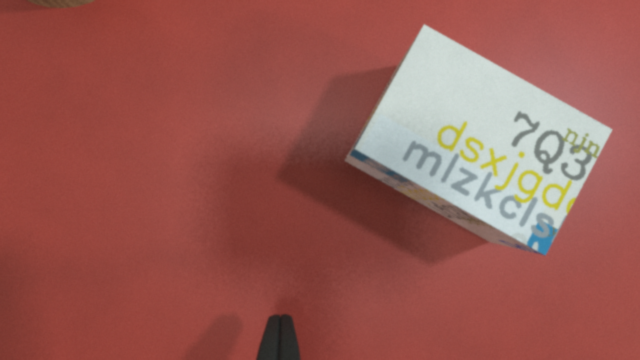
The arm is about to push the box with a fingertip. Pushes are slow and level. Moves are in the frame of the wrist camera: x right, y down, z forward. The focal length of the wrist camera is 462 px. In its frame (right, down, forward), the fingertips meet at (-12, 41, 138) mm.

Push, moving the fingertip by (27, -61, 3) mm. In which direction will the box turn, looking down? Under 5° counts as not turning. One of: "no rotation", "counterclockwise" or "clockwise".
clockwise

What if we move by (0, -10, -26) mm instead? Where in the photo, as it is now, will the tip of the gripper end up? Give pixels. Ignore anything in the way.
(271, 309)

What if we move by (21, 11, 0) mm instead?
(351, 356)

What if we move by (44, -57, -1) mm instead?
(430, 126)

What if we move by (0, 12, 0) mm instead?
(280, 358)

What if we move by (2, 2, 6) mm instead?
(289, 319)
